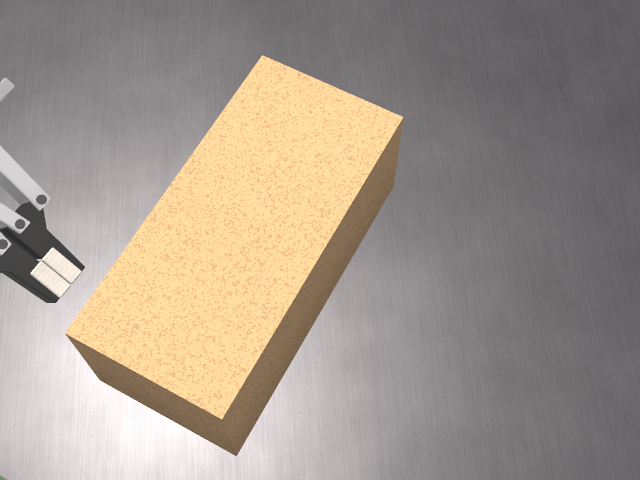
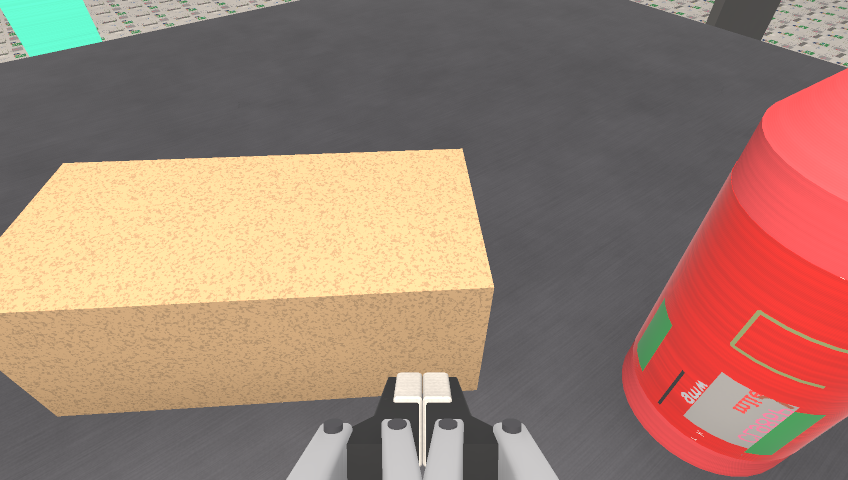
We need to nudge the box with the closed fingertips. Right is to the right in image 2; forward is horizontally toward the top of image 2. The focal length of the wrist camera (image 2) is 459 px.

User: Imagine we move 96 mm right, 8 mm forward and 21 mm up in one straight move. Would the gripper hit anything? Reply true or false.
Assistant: true
